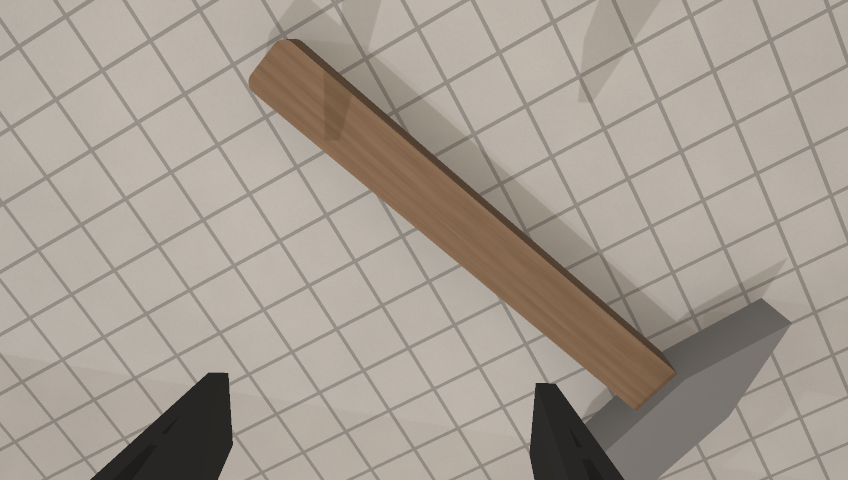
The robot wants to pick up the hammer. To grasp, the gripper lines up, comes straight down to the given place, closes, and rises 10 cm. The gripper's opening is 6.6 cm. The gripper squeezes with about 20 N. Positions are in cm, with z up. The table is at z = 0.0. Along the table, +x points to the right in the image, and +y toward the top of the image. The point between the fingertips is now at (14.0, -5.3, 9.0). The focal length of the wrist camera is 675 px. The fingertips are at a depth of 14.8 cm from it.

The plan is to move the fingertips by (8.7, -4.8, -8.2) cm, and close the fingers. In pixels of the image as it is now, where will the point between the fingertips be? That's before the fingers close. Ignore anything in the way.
(645, 409)

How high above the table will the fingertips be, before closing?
0.8 cm

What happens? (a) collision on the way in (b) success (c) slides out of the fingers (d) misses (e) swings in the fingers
b

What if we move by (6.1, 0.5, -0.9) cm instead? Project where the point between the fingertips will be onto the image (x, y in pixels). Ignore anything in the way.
(653, 376)

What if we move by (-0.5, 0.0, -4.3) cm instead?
(374, 330)

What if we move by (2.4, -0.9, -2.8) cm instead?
(480, 385)

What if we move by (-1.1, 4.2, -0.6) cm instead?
(326, 221)

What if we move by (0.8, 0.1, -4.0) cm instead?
(422, 333)

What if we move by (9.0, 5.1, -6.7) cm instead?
(706, 136)
